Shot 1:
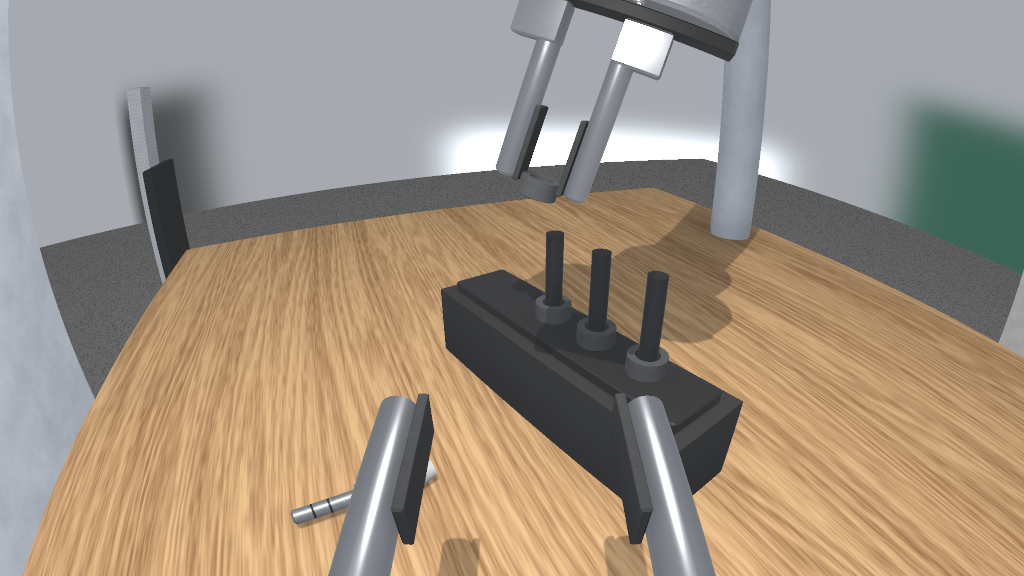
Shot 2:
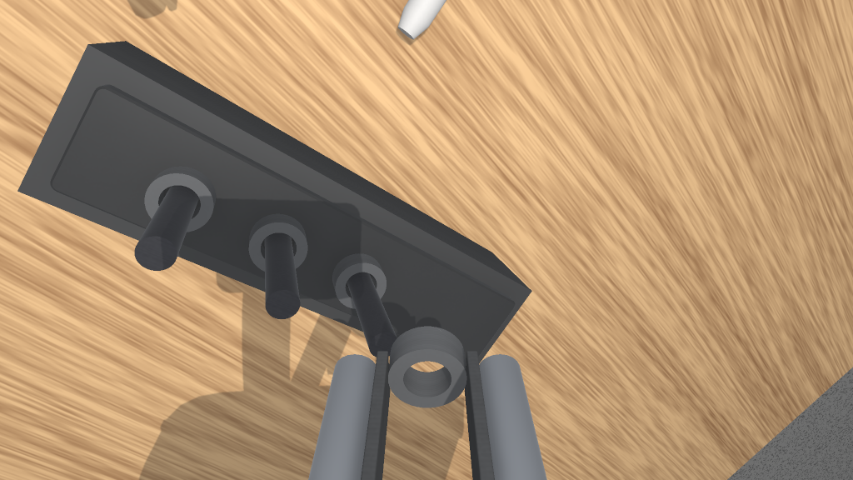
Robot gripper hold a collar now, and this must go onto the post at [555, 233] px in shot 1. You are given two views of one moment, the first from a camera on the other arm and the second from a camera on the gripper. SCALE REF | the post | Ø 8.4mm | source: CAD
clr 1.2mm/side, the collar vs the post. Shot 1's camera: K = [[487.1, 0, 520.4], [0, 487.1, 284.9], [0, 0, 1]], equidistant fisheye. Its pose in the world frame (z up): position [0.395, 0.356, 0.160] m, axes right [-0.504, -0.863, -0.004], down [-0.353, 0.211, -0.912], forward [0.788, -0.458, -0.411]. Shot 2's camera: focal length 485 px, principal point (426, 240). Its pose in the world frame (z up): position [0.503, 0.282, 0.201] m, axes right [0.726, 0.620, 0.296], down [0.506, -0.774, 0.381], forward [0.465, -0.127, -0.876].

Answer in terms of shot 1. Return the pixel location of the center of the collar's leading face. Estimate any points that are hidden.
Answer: (535, 195)
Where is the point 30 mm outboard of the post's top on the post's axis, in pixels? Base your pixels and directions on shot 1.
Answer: (556, 169)
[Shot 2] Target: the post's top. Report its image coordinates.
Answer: (383, 345)
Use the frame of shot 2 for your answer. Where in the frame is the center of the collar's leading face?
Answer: (427, 355)
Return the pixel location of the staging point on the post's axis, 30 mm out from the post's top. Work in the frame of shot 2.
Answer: (413, 421)
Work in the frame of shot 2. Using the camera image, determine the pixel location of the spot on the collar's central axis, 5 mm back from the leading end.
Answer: (427, 369)
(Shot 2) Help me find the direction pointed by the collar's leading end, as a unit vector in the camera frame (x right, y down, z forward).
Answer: [0.00, -0.48, 0.88]
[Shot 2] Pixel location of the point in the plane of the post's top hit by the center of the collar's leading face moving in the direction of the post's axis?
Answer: (406, 313)
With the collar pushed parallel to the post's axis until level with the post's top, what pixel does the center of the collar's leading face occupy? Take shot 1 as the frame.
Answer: (535, 237)
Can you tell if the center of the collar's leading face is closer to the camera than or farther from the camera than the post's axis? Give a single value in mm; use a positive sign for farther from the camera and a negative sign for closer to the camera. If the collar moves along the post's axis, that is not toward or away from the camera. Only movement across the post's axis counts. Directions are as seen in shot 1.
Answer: -7.0
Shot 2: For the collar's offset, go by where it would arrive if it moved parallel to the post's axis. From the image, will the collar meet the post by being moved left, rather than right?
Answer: Yes
